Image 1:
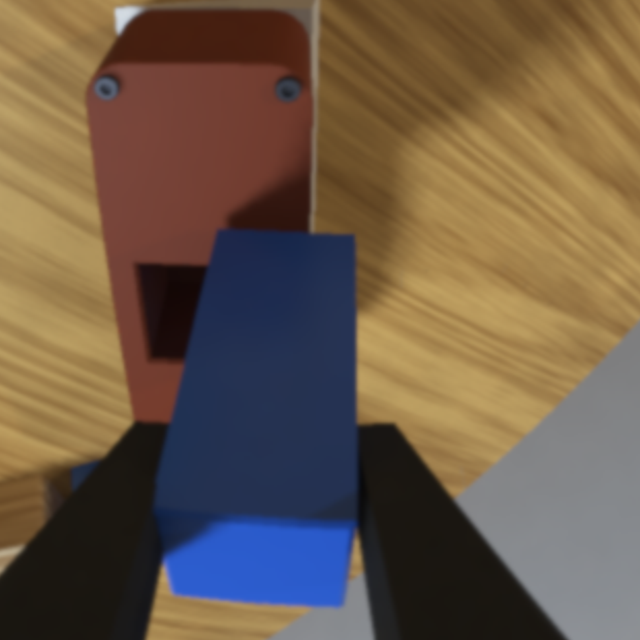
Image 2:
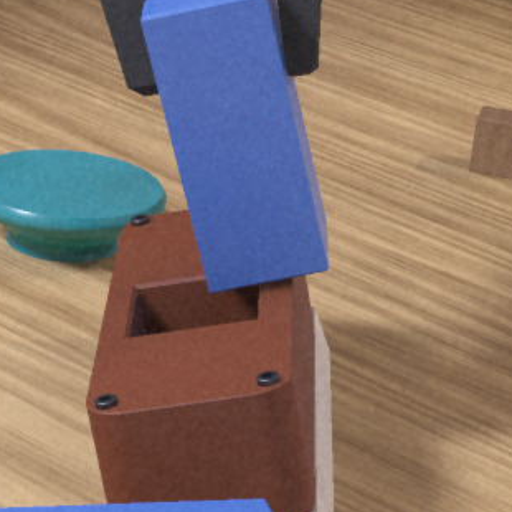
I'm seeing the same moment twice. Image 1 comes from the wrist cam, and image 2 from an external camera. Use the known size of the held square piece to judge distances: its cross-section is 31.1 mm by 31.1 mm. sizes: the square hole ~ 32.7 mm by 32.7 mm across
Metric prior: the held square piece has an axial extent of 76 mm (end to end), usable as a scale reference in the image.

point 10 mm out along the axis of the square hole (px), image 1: (203, 345)
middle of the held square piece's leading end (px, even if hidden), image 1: (286, 281)
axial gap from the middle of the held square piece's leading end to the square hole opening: 2.6 mm

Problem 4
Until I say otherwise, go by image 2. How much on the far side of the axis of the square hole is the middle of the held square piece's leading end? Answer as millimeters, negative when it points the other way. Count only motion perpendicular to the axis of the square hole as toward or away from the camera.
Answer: 12.6

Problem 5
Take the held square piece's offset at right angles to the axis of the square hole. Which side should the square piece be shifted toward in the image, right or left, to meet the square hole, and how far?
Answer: Left, 21.0 mm

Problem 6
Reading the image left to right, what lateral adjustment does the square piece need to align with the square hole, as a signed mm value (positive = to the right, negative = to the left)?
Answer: -21.0 mm
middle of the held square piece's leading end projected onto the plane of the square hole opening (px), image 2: (271, 268)
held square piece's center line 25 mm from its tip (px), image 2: (249, 172)
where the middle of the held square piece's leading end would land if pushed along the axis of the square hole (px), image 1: (286, 275)

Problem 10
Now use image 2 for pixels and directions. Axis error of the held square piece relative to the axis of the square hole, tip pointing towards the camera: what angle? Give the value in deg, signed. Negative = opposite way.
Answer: -1
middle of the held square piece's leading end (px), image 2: (270, 259)
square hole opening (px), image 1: (207, 318)
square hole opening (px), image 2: (195, 301)
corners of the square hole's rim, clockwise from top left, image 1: (137, 264), (272, 269), (272, 364), (150, 360)
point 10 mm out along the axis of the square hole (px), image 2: (188, 265)
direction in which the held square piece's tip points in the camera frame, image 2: [0.21, 0.90, 0.38]
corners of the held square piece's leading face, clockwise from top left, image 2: (217, 248), (324, 227), (325, 271), (214, 293)
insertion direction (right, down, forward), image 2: [0.16, 0.92, 0.35]

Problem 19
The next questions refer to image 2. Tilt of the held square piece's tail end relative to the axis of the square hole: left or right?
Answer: left
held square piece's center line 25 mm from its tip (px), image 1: (278, 356)

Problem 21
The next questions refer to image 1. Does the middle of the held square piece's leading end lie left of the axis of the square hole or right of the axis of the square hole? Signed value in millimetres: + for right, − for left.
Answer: 18.3

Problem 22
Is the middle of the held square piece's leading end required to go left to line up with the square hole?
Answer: yes
